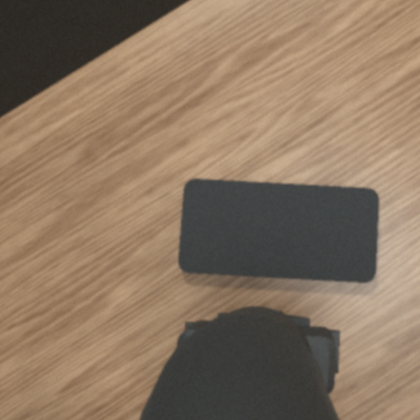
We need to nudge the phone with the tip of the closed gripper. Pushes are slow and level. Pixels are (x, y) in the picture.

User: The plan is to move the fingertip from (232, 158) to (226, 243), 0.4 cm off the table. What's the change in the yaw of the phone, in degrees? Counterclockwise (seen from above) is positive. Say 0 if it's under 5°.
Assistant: 33
